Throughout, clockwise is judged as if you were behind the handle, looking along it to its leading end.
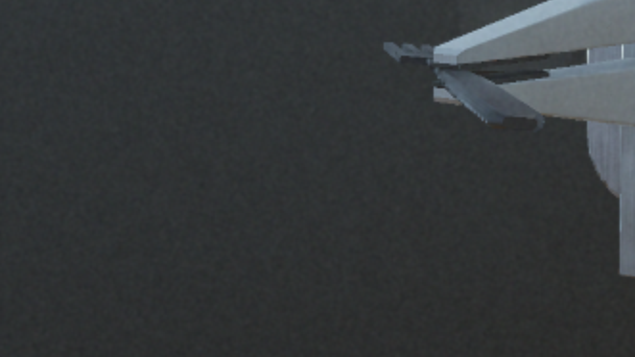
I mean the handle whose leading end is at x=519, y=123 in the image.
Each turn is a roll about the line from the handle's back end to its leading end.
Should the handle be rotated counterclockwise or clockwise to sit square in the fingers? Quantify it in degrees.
Clockwise, 5°
